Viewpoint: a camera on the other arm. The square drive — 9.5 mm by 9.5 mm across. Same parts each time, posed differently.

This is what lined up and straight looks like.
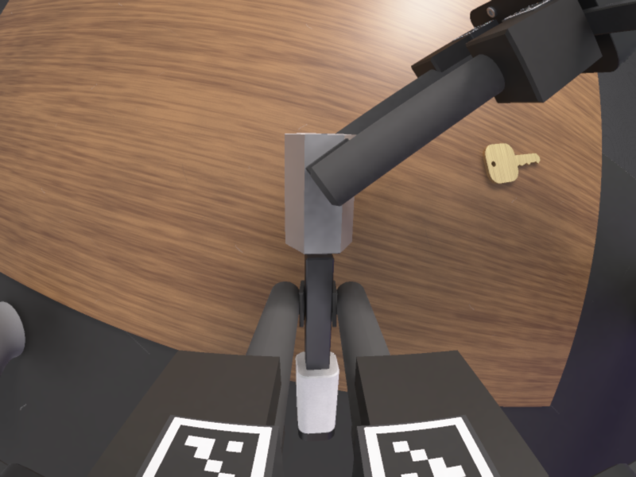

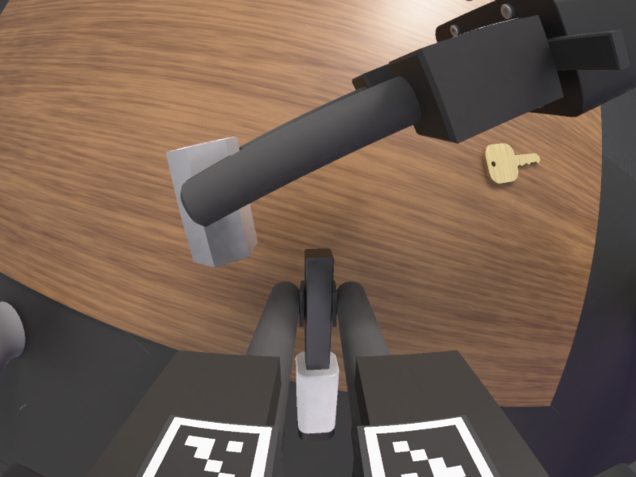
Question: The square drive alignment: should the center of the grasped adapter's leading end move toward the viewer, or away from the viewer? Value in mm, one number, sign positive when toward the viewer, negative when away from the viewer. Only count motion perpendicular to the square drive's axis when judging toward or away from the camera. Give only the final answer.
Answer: -1.3
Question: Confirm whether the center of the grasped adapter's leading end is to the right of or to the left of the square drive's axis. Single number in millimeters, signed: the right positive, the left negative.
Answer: -31.4
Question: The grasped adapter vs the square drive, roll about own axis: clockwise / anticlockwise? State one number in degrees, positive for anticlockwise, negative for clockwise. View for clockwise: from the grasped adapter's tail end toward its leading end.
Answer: 21
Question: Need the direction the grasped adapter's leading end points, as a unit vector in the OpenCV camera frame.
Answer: [0.14, 0.92, 0.36]

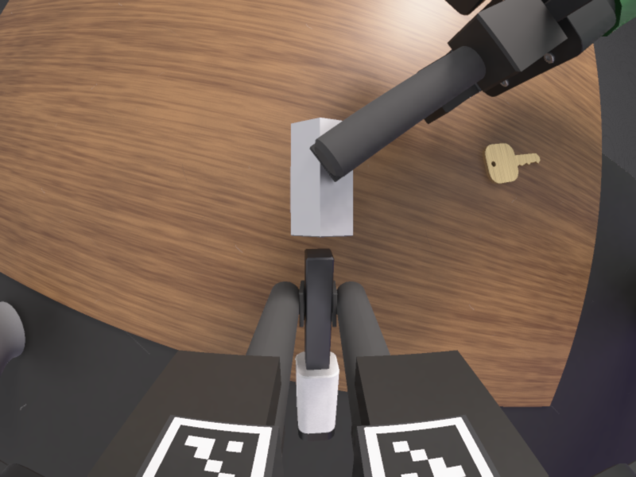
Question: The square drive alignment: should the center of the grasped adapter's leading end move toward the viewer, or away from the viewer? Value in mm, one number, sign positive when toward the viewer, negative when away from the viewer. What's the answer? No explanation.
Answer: -1.0
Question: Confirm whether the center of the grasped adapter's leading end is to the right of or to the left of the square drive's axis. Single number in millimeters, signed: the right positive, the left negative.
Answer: 1.3
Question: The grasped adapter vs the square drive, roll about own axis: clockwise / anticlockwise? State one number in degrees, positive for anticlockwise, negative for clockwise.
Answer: 19
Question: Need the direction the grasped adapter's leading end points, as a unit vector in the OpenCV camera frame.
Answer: [0.00, 1.00, 0.08]

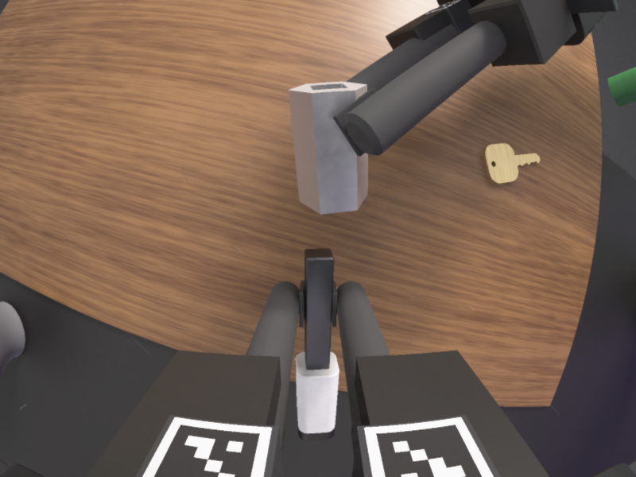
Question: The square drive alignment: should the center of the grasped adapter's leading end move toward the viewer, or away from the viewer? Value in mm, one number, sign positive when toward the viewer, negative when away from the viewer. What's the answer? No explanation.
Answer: 1.1
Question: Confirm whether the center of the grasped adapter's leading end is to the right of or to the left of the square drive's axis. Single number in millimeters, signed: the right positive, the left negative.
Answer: 4.7
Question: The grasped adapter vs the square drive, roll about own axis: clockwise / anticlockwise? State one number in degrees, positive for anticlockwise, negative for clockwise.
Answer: 0
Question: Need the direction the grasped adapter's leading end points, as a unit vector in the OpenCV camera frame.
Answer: [0.06, 0.82, 0.57]

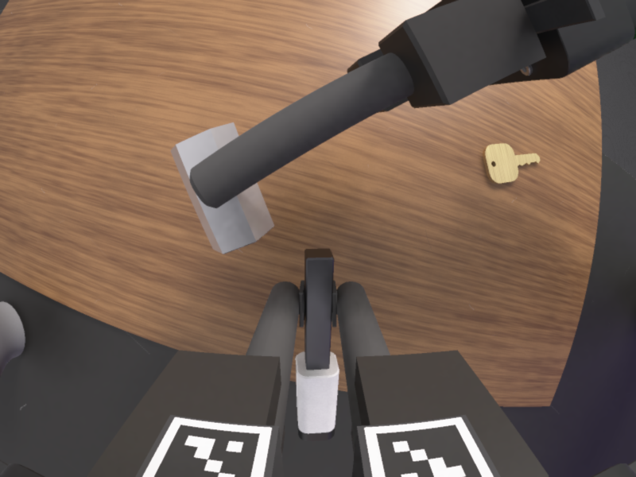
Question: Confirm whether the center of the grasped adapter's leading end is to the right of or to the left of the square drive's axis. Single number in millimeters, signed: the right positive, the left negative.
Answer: -25.5
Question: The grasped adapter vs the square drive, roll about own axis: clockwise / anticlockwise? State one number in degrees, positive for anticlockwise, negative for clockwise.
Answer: 0
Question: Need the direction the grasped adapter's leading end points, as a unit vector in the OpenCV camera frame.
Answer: [0.33, 0.89, 0.32]

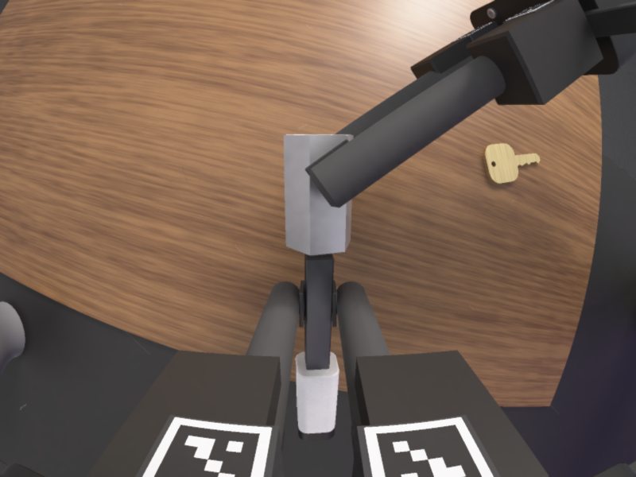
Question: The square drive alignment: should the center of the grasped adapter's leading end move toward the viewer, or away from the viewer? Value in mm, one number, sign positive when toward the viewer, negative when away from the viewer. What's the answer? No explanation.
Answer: 0.0
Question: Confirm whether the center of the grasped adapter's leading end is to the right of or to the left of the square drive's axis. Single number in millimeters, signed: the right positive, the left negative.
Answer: 0.0
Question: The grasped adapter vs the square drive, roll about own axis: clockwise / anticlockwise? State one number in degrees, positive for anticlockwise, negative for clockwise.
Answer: 10
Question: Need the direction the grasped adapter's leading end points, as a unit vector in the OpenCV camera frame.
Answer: [0.00, 0.95, 0.33]

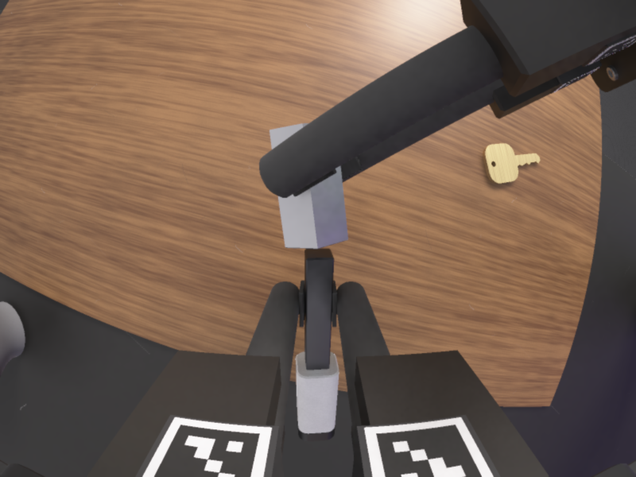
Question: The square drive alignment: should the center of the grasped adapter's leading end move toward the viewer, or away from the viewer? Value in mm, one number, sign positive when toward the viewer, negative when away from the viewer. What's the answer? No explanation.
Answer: -3.4
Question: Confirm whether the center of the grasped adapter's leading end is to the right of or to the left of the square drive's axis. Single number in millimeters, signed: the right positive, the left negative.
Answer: -1.0
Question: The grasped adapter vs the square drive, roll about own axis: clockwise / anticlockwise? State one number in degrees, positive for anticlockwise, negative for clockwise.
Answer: -33
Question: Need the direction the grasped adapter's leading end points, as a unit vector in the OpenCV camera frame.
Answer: [0.12, 0.96, 0.24]

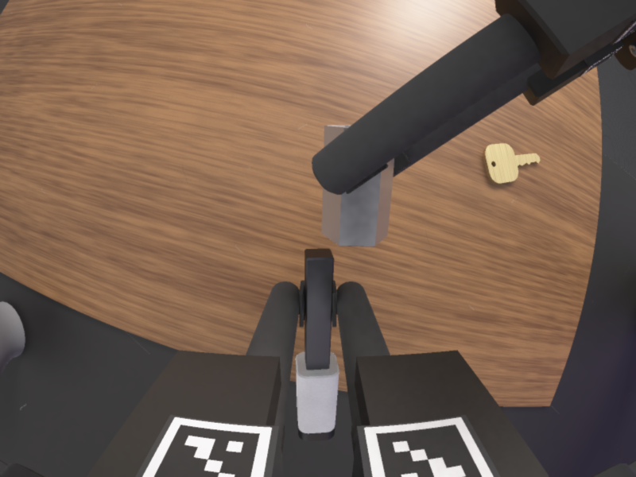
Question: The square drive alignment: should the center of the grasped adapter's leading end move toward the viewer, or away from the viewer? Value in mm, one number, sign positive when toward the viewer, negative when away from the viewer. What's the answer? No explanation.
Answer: 2.0
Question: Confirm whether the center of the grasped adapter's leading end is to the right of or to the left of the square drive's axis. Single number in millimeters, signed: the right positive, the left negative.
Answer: 12.1
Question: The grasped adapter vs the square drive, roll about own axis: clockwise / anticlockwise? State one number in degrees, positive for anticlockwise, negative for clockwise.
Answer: -8
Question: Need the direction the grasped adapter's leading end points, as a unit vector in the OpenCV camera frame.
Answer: [-0.02, 0.93, 0.37]
